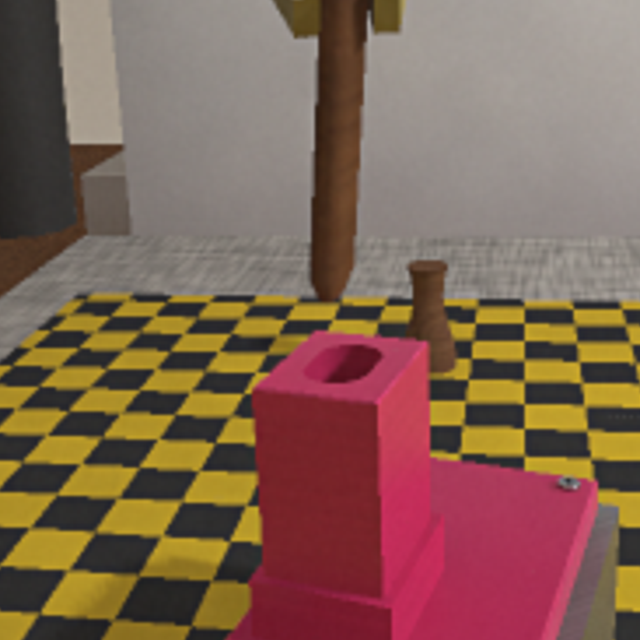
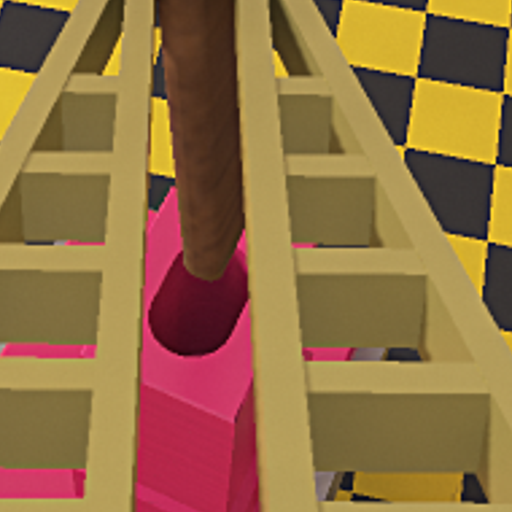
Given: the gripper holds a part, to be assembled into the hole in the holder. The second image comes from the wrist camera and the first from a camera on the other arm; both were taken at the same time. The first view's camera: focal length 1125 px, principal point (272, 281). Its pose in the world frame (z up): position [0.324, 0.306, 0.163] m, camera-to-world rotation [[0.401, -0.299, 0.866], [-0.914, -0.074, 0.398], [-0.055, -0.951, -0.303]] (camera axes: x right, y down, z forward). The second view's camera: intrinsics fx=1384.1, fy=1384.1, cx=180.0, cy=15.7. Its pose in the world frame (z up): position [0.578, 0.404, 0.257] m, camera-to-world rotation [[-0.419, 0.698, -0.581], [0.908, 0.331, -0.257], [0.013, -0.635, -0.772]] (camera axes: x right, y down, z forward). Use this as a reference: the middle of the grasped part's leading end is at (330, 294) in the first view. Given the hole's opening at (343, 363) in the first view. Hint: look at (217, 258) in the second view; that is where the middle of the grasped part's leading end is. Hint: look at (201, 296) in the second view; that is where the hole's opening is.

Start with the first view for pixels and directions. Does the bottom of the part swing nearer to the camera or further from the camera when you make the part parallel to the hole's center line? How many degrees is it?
Nearer, 6°

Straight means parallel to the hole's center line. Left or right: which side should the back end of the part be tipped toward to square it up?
Left

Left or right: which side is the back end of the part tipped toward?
Right

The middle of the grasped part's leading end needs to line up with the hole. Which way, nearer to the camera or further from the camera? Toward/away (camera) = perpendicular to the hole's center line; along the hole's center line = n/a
Nearer
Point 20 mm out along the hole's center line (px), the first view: (339, 252)
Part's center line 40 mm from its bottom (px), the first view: (341, 61)
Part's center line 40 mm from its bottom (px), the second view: (201, 38)
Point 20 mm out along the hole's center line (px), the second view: (206, 219)
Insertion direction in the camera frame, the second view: [-0.01, 0.64, 0.77]
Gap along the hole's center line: 12.3 mm
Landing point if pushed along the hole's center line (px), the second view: (214, 304)
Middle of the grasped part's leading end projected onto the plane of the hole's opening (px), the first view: (333, 361)
